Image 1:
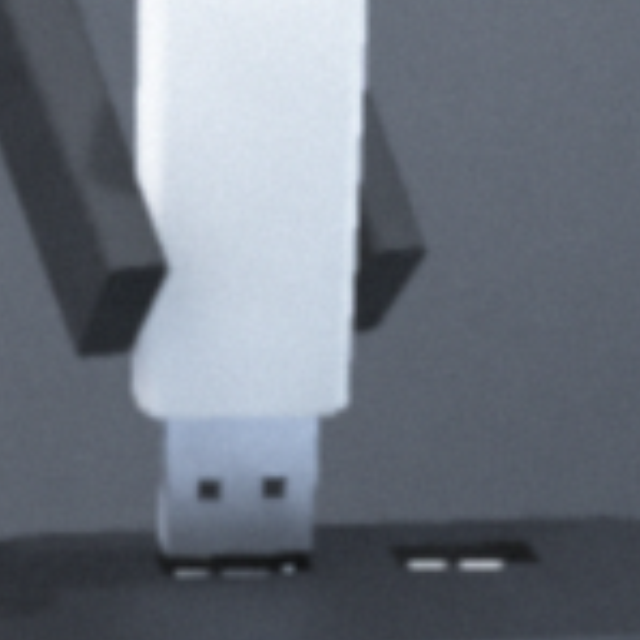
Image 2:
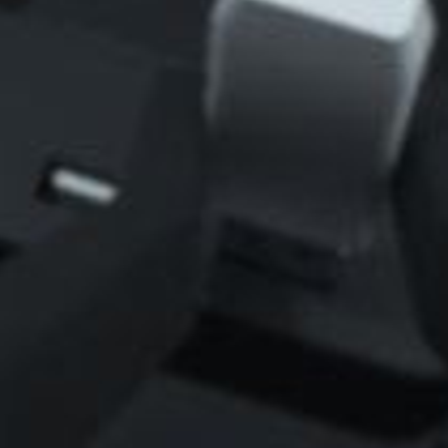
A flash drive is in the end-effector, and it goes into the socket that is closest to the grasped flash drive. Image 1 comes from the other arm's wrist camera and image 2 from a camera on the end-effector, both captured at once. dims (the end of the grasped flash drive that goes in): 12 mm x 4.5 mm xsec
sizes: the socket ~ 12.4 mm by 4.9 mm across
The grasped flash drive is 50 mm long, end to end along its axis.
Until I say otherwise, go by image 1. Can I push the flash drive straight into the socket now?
Yes. It's lined up and straight, so slide it straight in.
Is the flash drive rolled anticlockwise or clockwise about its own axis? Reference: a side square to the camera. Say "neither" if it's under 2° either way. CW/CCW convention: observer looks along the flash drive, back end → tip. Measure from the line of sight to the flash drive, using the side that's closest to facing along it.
Anticlockwise
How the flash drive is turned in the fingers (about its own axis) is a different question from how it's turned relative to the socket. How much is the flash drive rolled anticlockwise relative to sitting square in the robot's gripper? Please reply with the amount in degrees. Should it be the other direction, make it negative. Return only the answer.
-16
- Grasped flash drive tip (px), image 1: (235,545)
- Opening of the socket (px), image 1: (234,561)
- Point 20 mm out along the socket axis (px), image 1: (242,324)
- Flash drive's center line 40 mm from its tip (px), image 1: (250,49)
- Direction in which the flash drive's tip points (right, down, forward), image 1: [-0.04, 0.94, 0.35]
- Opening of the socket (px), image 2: (280,254)
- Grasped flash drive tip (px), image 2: (281,248)
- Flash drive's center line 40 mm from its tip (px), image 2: (318,50)
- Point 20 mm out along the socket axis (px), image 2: (296,167)
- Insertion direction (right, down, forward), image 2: [-0.07, 0.54, 0.84]
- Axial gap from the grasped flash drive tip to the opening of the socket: 1 mm
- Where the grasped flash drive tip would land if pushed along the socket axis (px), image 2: (280,254)
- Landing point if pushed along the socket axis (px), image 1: (234,561)
